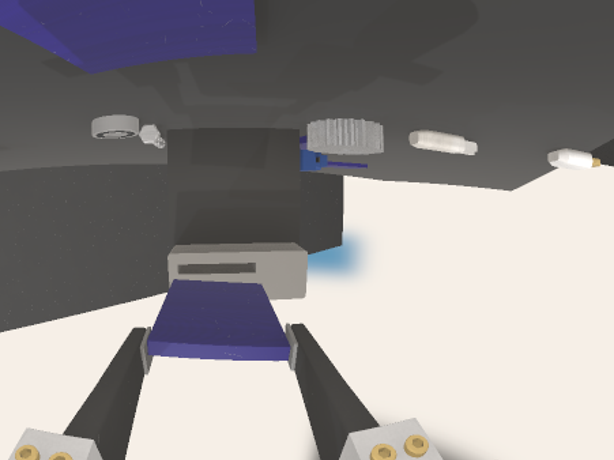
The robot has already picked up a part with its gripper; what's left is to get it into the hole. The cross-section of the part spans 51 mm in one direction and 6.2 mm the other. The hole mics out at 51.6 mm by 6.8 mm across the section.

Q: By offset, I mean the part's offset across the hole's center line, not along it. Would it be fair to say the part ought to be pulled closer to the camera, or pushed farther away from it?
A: pulled

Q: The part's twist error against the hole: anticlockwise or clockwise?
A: The twist error is clockwise.

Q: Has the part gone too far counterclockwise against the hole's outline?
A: No

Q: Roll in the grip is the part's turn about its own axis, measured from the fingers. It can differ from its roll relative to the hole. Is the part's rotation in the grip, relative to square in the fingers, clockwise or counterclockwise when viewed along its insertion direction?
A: Clockwise

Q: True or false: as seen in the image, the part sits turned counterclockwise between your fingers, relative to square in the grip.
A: False

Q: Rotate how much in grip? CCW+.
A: +4°
